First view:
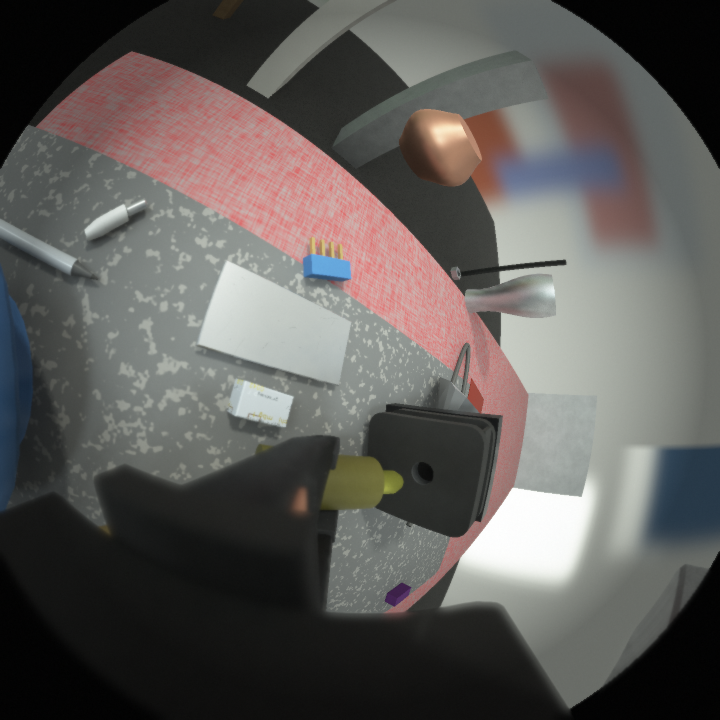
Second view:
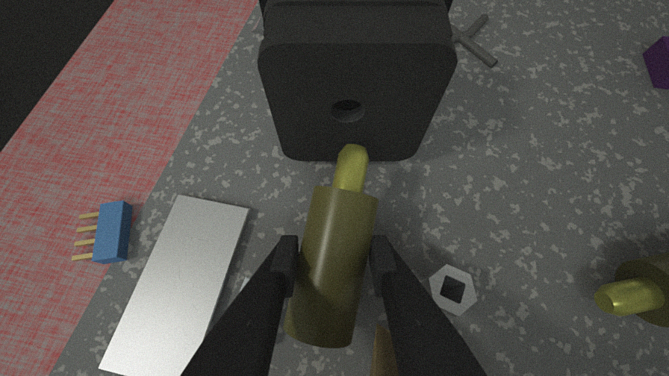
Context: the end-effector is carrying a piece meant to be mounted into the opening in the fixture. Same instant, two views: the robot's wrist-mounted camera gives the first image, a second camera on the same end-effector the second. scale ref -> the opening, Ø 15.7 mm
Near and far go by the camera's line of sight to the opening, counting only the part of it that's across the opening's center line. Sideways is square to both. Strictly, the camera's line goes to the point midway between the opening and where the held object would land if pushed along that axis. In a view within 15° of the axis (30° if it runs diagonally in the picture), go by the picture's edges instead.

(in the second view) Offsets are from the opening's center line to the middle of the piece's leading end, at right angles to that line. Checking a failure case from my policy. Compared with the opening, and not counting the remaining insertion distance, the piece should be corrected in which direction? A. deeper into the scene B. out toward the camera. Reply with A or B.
B

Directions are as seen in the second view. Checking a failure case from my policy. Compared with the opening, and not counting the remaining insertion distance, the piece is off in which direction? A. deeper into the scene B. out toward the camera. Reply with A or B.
A

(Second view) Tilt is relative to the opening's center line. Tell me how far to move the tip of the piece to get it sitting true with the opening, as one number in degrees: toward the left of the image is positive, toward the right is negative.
13°

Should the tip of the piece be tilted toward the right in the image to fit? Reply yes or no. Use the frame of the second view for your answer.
no

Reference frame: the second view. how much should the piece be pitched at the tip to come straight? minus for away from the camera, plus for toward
-17°

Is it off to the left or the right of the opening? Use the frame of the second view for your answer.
right

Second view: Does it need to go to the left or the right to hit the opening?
left

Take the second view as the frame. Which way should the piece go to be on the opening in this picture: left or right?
left
